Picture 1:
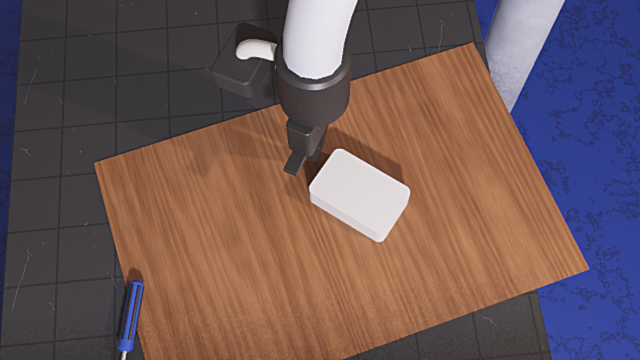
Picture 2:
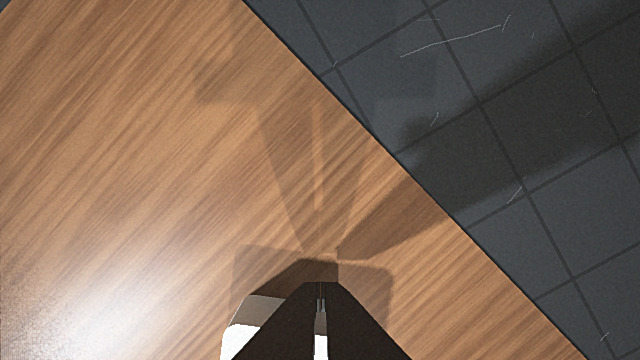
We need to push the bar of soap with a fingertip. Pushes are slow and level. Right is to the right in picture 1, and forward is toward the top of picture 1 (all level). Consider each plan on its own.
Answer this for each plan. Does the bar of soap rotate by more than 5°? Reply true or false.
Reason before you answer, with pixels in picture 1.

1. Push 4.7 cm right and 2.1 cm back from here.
Center of mass: (359, 194)
Path: (316, 153) to (363, 172)
Looking along the push, its line passes 2.4 cm left of the center of mass.
Pushing on the left turns it clockwise.
Answer: true

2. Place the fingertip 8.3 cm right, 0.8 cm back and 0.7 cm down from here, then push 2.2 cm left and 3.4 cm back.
Center of mass: (359, 194)
Path: (398, 163) to (377, 195)
Looking along the push, its line passes 1.4 cm left of the center of mass.
Pushing on the left turns it clockwise.
Answer: true

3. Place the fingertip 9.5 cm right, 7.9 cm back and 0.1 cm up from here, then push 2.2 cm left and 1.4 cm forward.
Center of mass: (359, 194)
Path: (413, 226) to (390, 212)
The line of the push goes through the center of mass.
That leaves almost no lever to turn it.
Answer: false

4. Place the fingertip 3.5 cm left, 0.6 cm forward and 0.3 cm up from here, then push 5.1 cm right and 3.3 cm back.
Center of mass: (359, 194)
Path: (281, 146) to (332, 176)
Looking along the push, its line passes 0.1 cm left of the center of mass.
That leaves almost no lever to turn it.
Answer: false

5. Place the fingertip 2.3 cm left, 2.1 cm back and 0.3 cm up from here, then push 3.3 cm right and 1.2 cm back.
Center of mass: (359, 194)
Path: (293, 171) to (326, 182)
The line of the push goes through the center of mass.
That leaves almost no lever to turn it.
Answer: false
